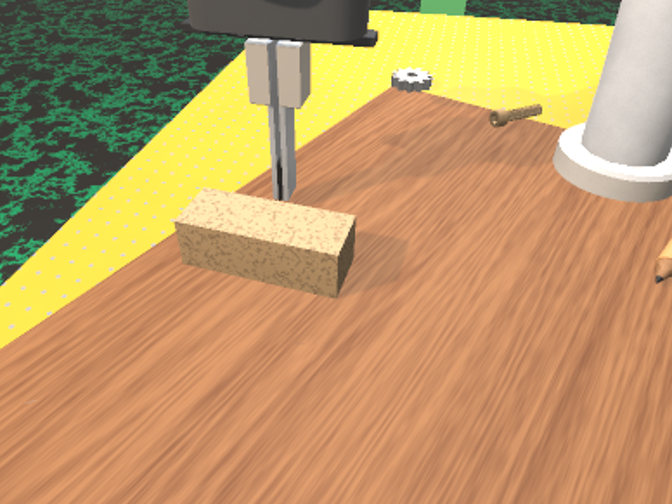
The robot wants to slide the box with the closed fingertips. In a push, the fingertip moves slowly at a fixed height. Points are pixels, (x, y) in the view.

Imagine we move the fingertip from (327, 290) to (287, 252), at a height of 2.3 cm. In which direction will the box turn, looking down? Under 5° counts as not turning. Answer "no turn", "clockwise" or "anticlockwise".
anticlockwise
